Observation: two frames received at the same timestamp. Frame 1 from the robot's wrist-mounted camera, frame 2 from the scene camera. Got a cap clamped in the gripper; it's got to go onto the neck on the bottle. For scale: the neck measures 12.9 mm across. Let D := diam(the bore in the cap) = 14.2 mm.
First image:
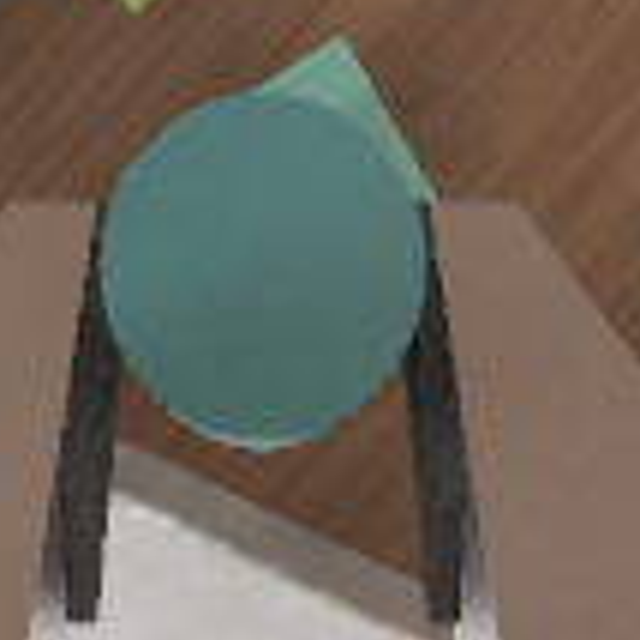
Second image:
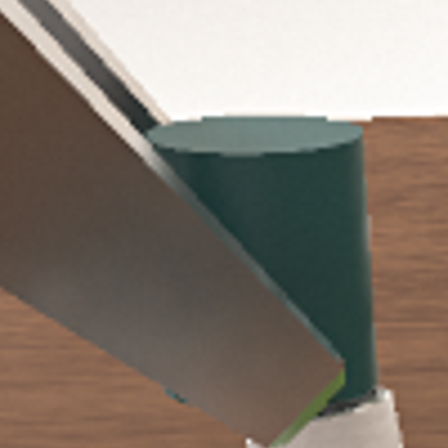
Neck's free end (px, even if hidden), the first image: (261, 241)
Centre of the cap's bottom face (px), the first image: (263, 297)
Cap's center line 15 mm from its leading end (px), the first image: (263, 273)
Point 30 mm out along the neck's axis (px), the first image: (233, 255)
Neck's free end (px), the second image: (316, 403)
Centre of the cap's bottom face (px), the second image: (271, 388)
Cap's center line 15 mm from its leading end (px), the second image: (260, 219)
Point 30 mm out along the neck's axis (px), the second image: (244, 65)
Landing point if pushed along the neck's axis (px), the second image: (276, 411)
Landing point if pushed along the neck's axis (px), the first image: (264, 296)
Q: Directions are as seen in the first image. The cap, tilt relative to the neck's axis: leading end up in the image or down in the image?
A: Down
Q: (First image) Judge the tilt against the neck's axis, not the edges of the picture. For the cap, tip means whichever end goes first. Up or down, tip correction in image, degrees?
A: Up 8.0°
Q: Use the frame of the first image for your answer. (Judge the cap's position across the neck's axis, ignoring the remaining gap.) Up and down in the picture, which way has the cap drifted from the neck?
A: Down
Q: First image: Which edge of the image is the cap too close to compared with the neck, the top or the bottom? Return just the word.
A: bottom
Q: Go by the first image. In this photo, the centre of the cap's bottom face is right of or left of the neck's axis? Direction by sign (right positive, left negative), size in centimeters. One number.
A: 0.02
